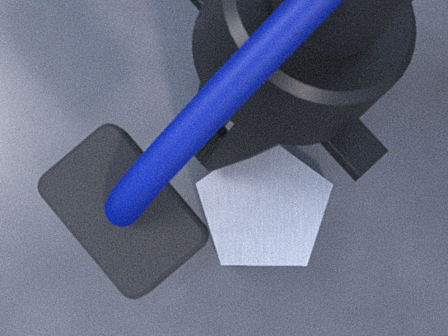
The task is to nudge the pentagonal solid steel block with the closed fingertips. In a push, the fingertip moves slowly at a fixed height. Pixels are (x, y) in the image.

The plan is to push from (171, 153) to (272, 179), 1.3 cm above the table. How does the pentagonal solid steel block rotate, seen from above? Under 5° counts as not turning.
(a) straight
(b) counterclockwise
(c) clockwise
c
